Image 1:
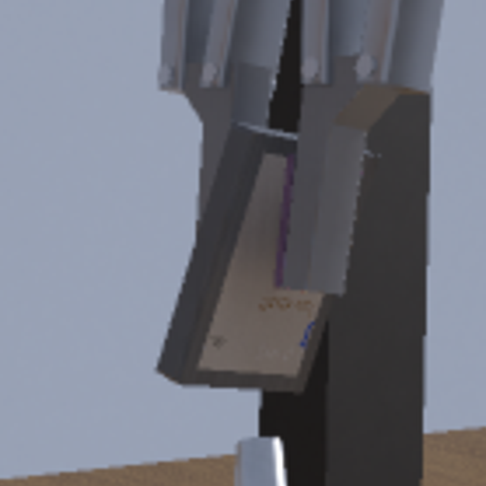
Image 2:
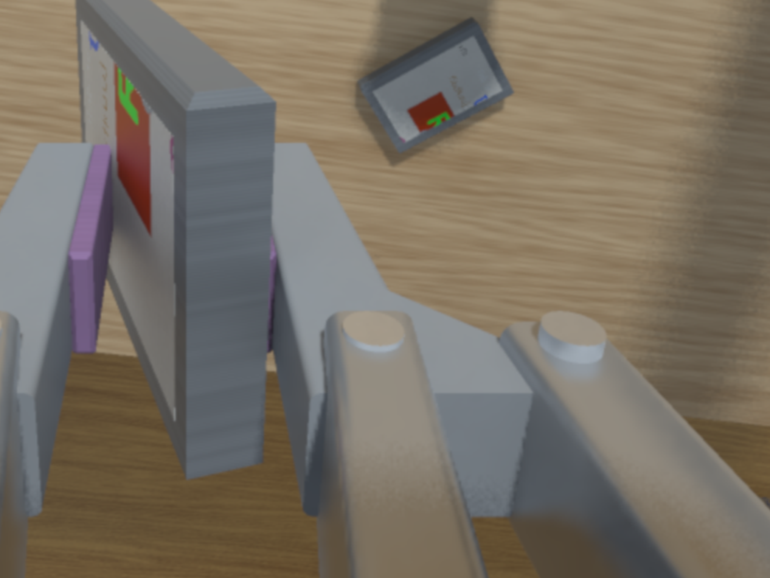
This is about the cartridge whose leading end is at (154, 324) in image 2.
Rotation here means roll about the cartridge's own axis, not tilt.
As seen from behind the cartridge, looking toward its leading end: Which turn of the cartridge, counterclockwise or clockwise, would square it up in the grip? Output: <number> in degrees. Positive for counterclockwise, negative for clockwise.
-16
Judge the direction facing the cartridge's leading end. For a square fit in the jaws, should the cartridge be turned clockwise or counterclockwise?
counterclockwise
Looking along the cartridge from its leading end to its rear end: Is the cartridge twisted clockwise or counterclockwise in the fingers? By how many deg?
clockwise, 16°
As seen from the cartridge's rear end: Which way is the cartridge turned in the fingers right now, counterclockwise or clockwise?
counterclockwise
